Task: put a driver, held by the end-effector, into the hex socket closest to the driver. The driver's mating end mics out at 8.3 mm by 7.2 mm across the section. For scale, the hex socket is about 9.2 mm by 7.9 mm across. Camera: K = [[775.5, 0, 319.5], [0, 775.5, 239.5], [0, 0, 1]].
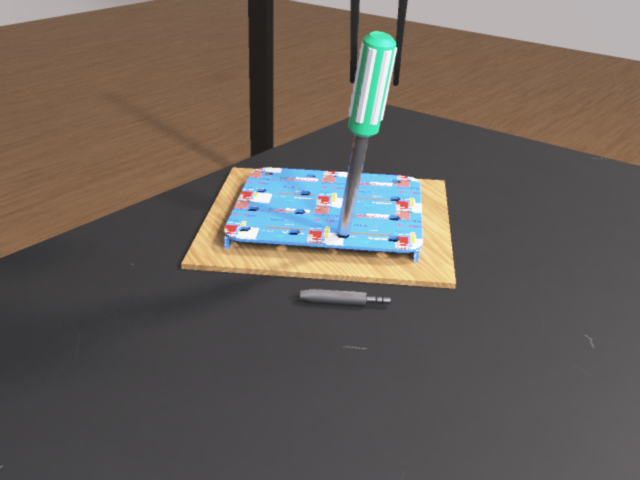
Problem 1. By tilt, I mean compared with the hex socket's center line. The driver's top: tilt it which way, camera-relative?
Away from the camera.

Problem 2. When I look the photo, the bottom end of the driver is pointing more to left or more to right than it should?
left

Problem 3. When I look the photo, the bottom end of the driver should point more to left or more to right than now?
right
